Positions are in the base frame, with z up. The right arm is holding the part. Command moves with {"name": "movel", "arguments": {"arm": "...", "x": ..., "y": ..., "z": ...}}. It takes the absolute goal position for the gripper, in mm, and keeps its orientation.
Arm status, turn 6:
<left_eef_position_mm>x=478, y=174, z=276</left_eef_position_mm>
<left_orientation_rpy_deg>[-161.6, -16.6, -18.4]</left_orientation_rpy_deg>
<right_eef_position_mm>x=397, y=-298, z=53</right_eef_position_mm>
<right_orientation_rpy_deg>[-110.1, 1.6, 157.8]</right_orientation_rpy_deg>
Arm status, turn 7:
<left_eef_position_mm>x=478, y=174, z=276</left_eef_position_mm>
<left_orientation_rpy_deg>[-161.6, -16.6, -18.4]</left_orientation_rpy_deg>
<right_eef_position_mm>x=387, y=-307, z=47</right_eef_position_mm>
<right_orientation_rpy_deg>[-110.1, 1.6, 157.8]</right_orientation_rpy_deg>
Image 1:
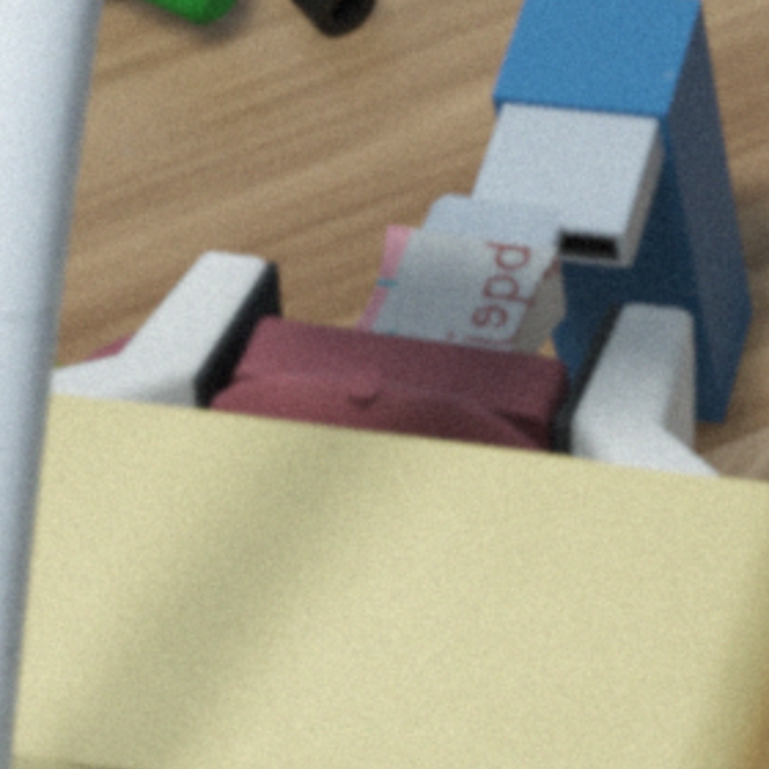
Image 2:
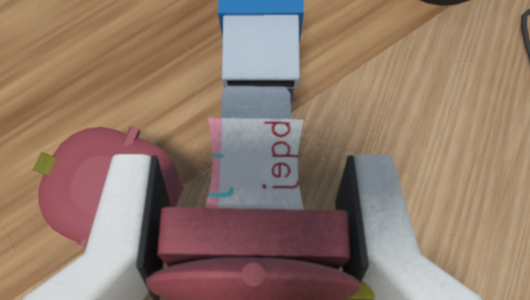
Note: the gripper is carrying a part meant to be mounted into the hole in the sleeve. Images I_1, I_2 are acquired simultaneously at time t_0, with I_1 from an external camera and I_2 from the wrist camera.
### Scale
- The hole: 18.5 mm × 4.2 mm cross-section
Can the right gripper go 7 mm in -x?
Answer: {"name": "movel", "arguments": {"arm": "right", "x": 380, "y": -307, "z": 47}}
